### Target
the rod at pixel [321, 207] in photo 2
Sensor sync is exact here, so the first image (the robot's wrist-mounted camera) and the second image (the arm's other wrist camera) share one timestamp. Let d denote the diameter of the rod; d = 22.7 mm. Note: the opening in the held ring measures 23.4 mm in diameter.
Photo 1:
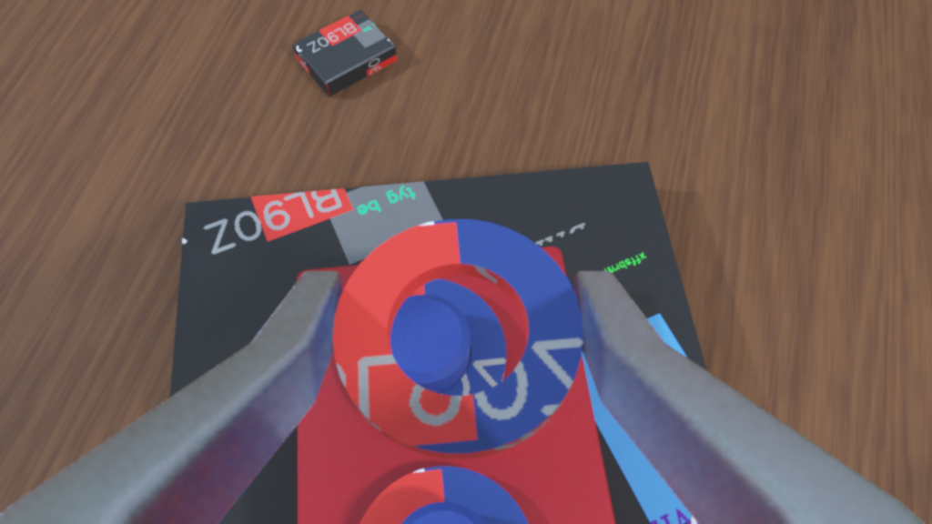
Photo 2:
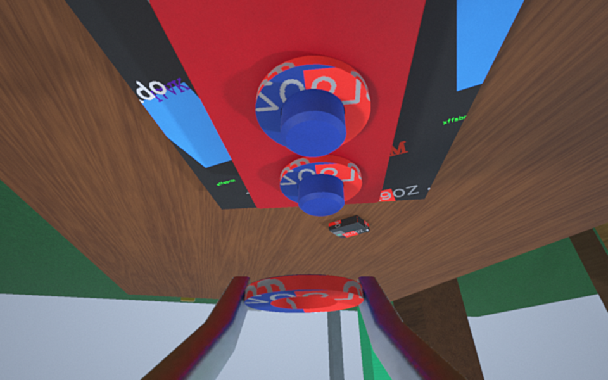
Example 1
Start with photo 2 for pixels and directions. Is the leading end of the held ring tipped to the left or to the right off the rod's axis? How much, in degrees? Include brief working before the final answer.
Leading end at (303, 289)
10 mm back along its center line: (304, 320)
If it were straight, that would be at (303, 320)
The difference has a component of 0.6 px to the right
At about 2.92 px/mm, that's 0.6 / 2.92 = 0.2 mm
Its rear end leans asin(0.2 / 10) = 1° that way, so its leading end points to the left
So: 1° left

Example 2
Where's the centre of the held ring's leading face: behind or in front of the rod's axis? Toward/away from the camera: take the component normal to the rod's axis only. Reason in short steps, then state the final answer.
Photo 2: leading end at (303, 289), rod at (321, 207)
Photo 1: leading end at (458, 336), rod at (422, 334)
Let g be the gap along the axis, d the offset away from photo 2's camera, and s the offset to the right in photo 2
s ≈ -7.9 mm
In photo 2 it looks 29.3 mm out along the axis: 0.88 g + 0.47 d + 0.01 s = 29.3
In photo 1 it looks -1.2 mm out along the axis: 0.36 g + 0.93 d + 0.1 s = -1.2
Solving: g = 42.4 mm, d = -16.8 mm
So: in front

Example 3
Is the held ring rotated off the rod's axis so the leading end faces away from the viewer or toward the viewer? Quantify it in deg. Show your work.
If it were straight, the held ring would be seen about 77° from end-on
It's seen about 77° from end-on
Its rear end leans 77 - 77 = 0°
So: 0°

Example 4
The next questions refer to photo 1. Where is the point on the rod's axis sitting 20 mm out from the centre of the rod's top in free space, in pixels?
(418, 300)

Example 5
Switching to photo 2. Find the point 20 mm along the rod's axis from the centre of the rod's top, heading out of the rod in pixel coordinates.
(322, 247)

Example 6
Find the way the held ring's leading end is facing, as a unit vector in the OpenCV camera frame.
[-0.02, -0.85, 0.53]

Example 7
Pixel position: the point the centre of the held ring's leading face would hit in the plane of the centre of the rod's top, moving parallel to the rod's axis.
(303, 189)

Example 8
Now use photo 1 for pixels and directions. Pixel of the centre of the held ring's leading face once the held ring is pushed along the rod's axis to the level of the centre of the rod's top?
(458, 403)

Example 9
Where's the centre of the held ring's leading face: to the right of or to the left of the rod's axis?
right
